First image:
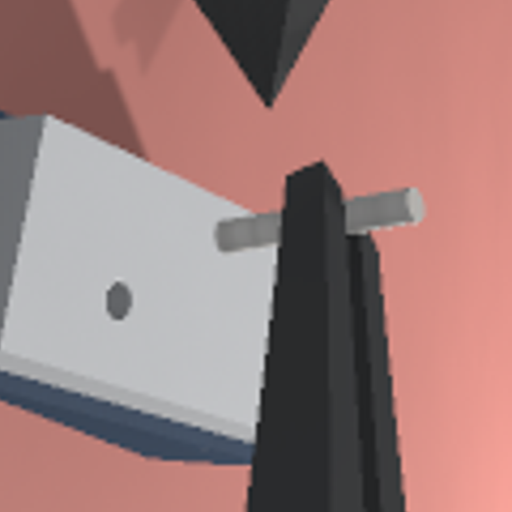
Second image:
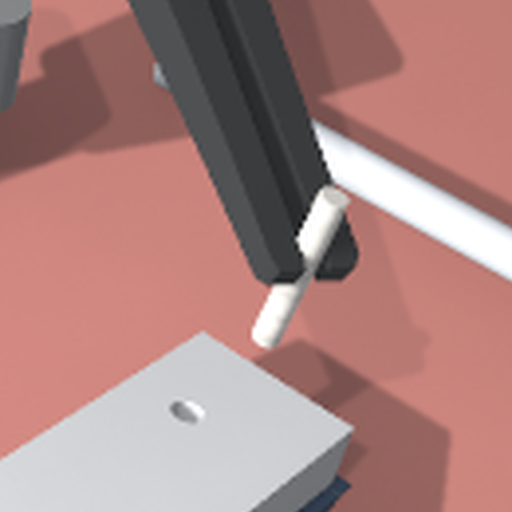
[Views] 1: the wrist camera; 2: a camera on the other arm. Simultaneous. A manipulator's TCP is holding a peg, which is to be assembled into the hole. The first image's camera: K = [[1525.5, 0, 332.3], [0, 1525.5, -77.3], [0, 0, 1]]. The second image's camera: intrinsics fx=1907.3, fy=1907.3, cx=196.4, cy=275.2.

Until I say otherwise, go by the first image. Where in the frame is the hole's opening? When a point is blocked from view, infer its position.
(119, 300)
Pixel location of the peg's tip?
(223, 237)
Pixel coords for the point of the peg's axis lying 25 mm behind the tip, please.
(403, 207)
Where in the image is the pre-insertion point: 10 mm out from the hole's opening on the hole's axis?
(179, 298)
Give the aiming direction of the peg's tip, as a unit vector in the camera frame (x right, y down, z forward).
[-0.87, 0.23, 0.44]
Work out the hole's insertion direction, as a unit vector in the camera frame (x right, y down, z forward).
[-0.83, 0.15, 0.53]
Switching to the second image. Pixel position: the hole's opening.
(186, 411)
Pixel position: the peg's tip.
(265, 337)
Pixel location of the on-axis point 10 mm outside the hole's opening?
(204, 358)
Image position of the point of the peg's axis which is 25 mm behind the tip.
(329, 206)
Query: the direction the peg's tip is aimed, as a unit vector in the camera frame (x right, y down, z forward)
[-0.33, 0.73, 0.61]
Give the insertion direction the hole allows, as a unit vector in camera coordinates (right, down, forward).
[-0.26, 0.80, 0.53]
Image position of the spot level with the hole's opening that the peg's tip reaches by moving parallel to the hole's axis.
(231, 430)
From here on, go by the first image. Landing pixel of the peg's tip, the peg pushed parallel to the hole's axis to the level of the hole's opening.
(117, 243)
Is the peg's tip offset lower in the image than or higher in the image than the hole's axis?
higher
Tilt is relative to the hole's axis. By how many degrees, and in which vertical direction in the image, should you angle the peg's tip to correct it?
5° up
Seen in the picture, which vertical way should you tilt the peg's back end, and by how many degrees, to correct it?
Down, 5°
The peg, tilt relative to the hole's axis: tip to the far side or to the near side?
near side
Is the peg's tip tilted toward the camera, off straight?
Yes.
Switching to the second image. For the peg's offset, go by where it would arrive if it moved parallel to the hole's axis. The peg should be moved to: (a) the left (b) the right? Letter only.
a
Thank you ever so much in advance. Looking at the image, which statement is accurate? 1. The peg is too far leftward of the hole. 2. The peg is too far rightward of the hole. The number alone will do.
2
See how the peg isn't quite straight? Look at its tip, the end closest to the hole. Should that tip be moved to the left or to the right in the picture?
Right
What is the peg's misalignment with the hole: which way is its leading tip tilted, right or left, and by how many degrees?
Left, 5 degrees
